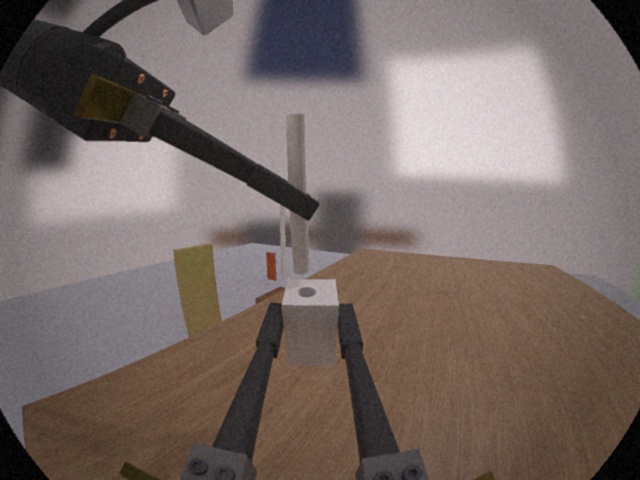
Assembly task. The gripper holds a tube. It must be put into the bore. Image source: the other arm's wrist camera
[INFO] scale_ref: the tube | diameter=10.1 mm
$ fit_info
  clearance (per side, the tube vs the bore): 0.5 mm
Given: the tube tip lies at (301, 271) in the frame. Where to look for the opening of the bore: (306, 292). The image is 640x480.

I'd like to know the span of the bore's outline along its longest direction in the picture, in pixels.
19 px
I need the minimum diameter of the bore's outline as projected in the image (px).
10 px
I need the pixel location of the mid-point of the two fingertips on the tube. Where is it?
(308, 206)
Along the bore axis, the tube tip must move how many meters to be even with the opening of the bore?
0.0071 m
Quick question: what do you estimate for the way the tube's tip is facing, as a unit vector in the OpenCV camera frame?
[0.02, 0.95, 0.31]
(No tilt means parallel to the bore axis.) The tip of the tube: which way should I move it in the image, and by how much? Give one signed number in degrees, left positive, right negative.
2°
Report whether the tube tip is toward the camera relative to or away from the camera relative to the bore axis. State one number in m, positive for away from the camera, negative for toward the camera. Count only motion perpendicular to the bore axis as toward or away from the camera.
0.0134
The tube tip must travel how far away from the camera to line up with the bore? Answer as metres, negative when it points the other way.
-0.0134
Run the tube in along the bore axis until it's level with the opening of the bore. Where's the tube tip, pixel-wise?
(301, 280)
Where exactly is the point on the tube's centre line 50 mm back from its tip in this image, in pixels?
(297, 189)
